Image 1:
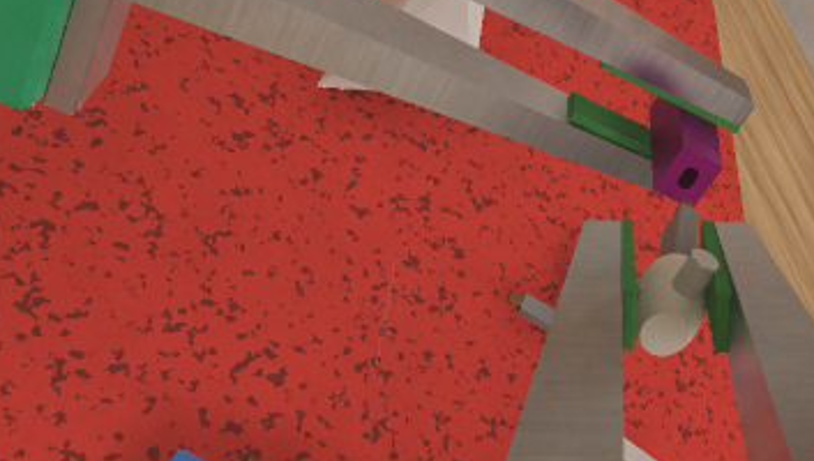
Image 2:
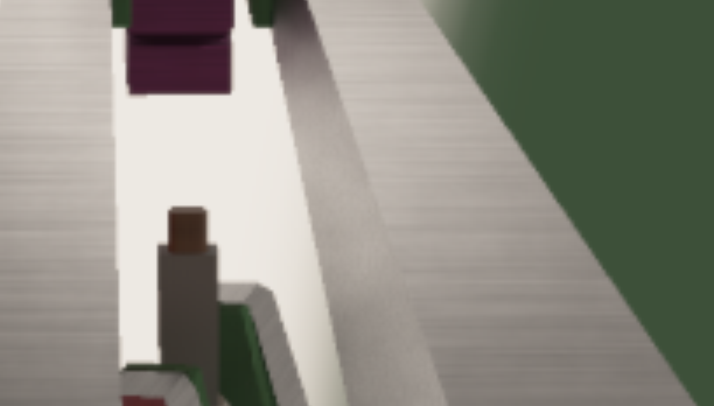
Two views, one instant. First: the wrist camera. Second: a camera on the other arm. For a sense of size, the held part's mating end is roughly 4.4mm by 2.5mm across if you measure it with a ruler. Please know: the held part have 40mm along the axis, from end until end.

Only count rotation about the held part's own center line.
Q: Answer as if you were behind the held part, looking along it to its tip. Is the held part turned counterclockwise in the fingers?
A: no
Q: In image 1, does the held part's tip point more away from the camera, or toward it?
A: away
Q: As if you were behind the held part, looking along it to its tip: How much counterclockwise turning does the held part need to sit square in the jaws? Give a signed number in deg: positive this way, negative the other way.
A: 27
